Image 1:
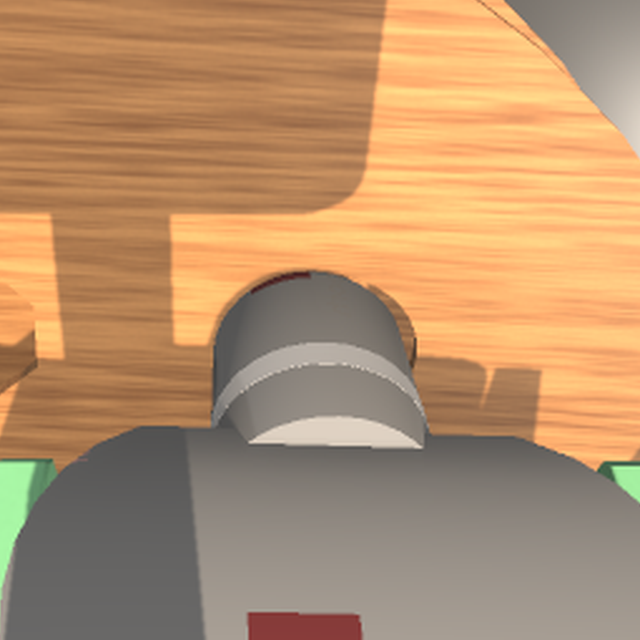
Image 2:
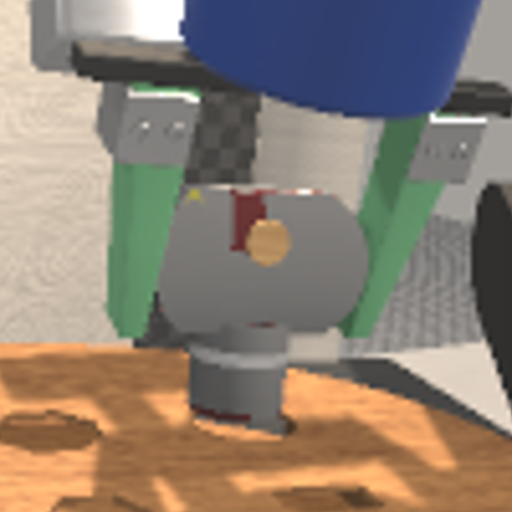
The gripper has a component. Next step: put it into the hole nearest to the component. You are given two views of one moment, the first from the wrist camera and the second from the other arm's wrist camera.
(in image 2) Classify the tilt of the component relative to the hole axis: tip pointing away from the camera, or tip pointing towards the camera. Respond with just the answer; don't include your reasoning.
towards

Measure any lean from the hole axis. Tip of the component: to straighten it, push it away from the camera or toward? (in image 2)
Away

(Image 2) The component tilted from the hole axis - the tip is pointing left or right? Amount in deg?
0.1° right

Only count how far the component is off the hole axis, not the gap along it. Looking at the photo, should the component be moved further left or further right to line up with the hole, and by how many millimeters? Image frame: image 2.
Further right, 3 mm

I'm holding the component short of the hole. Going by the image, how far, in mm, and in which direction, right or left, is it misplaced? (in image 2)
3 mm, left
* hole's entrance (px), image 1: (317, 352)
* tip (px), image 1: (306, 346)
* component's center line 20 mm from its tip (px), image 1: (322, 471)
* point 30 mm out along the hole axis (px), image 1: (336, 572)
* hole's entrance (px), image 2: (244, 420)
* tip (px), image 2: (233, 409)
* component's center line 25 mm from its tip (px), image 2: (242, 315)
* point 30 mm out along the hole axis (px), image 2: (254, 309)
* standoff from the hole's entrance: 2 mm
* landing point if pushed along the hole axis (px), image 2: (233, 416)
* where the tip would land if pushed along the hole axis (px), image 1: (305, 335)

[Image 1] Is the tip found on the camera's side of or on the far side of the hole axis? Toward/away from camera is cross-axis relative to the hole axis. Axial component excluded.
camera's side

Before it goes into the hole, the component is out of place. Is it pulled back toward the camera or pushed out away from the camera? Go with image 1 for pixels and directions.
Pulled back
